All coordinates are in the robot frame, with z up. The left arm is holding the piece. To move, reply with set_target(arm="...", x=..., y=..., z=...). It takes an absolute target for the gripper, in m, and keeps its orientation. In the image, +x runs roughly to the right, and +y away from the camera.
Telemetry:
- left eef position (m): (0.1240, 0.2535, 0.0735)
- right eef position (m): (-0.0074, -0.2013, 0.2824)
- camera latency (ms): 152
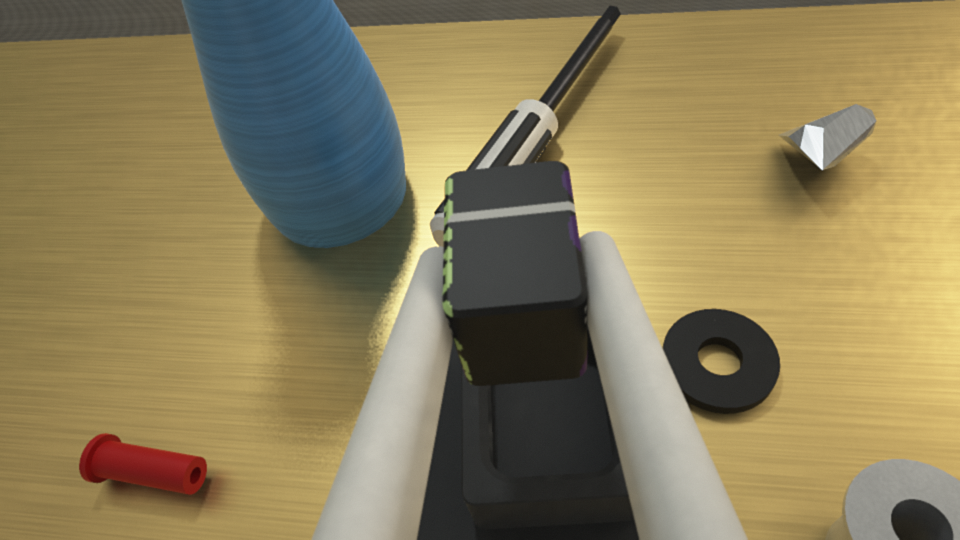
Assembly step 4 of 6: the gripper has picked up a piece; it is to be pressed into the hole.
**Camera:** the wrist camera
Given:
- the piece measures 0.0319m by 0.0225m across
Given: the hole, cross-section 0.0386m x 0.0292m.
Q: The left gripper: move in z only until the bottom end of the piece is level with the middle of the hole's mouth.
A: set_target(arm="left", x=0.1240, y=0.2535, z=0.0356)

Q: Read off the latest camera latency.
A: 152 ms

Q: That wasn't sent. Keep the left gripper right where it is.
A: set_target(arm="left", x=0.1240, y=0.2535, z=0.0735)
